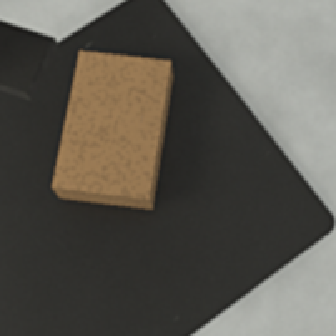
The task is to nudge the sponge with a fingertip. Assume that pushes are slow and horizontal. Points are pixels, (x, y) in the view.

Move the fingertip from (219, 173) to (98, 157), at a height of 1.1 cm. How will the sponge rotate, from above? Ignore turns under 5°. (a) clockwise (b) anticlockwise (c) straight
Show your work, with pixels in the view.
In the view, it goes mostly left.
The center of mass is at (115, 129).
The push's line passes below the center of mass.
Pushing left, below the center of mass, turns it clockwise.
Answer: a
